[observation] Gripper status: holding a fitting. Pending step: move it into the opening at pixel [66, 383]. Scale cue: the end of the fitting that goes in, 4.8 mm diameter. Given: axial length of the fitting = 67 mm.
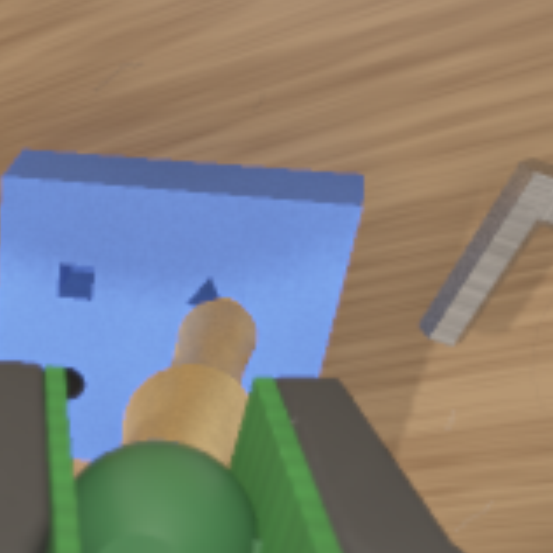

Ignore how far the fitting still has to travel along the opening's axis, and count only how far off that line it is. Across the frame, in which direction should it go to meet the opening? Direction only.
left

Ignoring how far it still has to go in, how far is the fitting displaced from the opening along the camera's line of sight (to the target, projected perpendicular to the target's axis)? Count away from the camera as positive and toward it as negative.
-25.8 mm

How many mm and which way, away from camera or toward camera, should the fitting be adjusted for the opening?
25.8 mm away from the camera.

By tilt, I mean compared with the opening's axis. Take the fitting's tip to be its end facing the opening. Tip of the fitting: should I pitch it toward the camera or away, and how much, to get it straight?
Toward, 11°
